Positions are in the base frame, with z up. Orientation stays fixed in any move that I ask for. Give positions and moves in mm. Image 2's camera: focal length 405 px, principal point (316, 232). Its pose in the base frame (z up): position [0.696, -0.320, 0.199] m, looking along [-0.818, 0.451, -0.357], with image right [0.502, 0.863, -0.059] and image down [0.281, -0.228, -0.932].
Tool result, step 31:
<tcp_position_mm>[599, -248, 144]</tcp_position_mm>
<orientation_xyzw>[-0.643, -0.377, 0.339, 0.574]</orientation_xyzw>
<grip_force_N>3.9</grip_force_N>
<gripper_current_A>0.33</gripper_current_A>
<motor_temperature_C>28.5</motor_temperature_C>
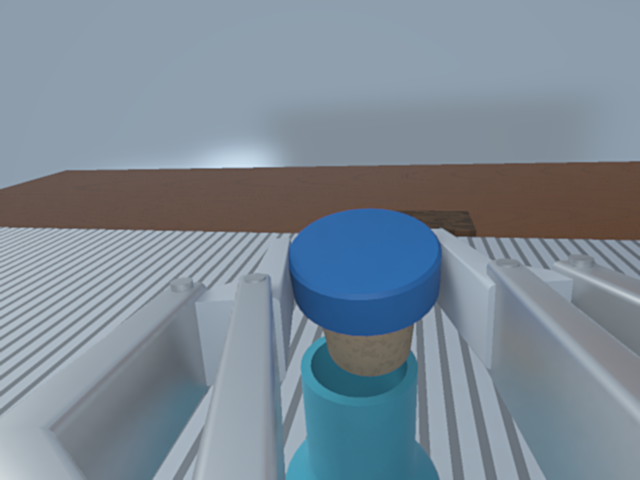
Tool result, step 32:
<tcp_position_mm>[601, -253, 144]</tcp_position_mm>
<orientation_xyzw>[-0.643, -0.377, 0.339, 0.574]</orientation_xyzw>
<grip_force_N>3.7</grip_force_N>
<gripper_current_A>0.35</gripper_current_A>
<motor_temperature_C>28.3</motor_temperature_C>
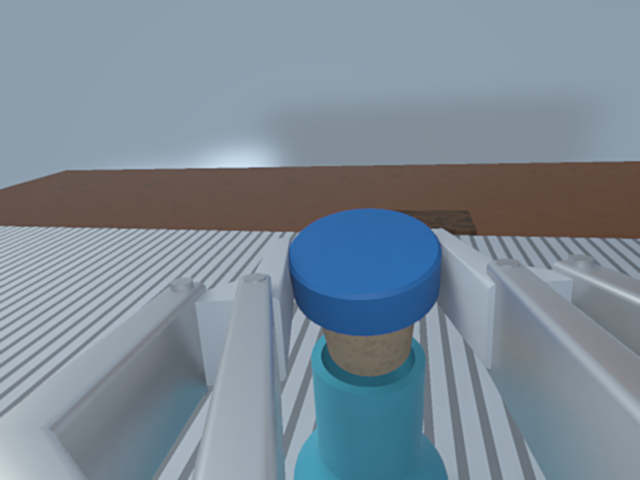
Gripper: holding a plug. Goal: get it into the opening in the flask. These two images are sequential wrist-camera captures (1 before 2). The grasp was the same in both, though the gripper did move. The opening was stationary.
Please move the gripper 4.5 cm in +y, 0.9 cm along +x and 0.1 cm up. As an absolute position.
[610, -208, 145]
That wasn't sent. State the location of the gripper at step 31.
[599, -248, 144]
